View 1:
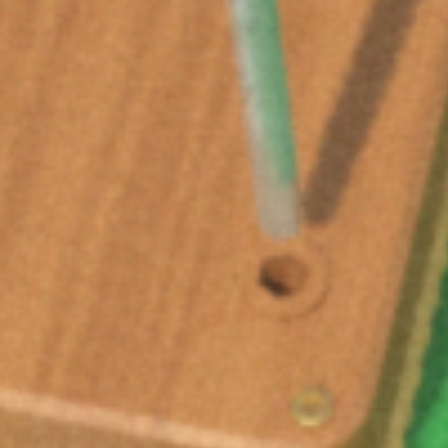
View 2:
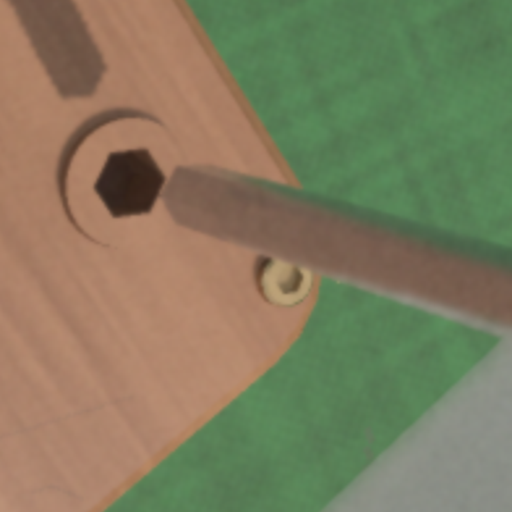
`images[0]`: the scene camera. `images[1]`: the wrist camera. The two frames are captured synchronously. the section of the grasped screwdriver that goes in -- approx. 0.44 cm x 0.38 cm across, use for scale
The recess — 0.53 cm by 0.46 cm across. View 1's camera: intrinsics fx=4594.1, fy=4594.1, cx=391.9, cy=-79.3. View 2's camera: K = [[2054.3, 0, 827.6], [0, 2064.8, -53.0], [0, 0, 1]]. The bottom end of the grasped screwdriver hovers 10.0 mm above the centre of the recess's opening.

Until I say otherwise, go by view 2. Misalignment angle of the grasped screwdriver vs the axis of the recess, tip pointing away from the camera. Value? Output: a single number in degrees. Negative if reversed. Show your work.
If it were straight, the grasped screwdriver would be seen about 25° from end-on
It's seen about 23° from end-on
Its rear end leans 25 - 23 = 2° toward the camera, so its tip points away from the camera
Answer: 2
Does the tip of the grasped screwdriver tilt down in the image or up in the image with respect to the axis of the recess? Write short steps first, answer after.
Tip at [190, 193]
30 mm back along its center line: [397, 257]
If it were straight, that would be at [428, 233]
The difference has a component of 29.1 px down in the image
At about 18.46 px/mm, that's 29.1 / 18.46 = 1.6 mm
Its rear end leans asin(1.6 / 30) = 3° that way, so its tip points up in the image
Answer: up
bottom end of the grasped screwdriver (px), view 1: [282, 223]
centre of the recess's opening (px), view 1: [282, 275]
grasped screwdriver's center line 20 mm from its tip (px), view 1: [267, 112]
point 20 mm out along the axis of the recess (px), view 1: [283, 171]
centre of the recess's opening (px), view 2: [130, 182]
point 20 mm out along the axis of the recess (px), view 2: [263, 205]
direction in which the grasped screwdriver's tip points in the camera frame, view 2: [-0.62, -0.02, 0.78]
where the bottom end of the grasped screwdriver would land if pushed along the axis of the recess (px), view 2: [128, 182]
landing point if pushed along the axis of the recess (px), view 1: [282, 274]
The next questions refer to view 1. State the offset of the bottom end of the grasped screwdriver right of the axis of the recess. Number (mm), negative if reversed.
-0.1
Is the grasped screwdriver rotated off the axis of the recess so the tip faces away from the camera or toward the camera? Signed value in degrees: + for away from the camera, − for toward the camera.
-1
